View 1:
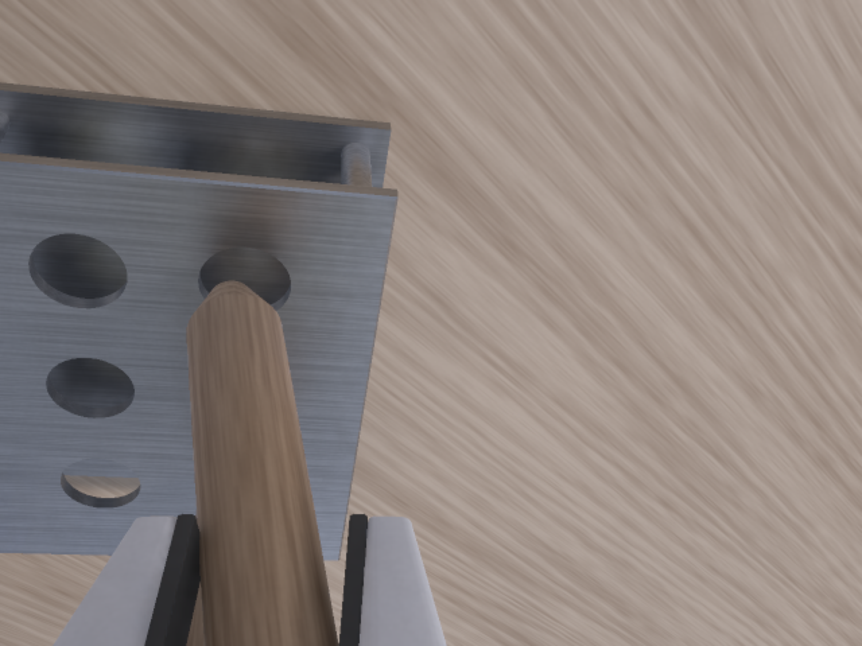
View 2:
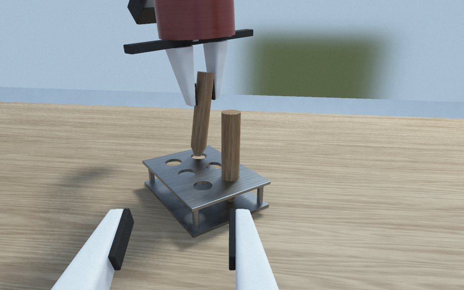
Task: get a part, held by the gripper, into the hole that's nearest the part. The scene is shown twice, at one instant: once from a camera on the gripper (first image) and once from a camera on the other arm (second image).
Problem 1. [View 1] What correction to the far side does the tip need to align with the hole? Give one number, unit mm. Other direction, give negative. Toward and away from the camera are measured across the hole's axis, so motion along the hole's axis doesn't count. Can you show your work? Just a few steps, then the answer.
View 1: tip at (230, 296), hole at (245, 284)
View 2: tip at (197, 155), hole at (198, 155)
Let g be the gap along the axis, d the offset away from view 1's camera, and s the offset to the right in view 1
s ≈ -2.0 mm
In view 1 it looks 2.3 mm out along the axis: 0.62 g + 0.78 d + 0.01 s = 2.3
In view 2 it looks 0.6 mm out along the axis: 0.92 g - 0.36 d + 0.17 s = 0.6
Solving: g = 1.7 mm, d = 1.6 mm
So: -1.6

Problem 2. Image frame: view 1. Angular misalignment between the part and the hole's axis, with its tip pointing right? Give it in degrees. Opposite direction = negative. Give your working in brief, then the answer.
Tip at (230, 296)
50 mm back along its center line: (260, 551)
If it were straight, that would be at (197, 558)
The difference has a component of 62.2 px right
At about 8.46 px/mm, that's 62.2 / 8.46 = 7.4 mm
Its back end leans asin(7.4 / 50) = 9° that way, so its tip points left
So: -9

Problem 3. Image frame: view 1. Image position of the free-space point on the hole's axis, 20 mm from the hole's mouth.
(235, 369)

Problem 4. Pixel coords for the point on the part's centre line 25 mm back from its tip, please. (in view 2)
(200, 129)

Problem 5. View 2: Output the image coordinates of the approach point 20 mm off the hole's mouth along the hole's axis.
(198, 135)

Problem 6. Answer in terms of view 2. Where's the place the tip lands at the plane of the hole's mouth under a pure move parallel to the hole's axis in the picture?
(197, 156)

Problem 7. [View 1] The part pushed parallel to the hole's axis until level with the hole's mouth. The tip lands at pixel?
(231, 290)

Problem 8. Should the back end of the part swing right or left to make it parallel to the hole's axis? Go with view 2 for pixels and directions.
Left

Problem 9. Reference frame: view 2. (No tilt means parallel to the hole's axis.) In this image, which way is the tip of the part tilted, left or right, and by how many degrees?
Left, 7 degrees
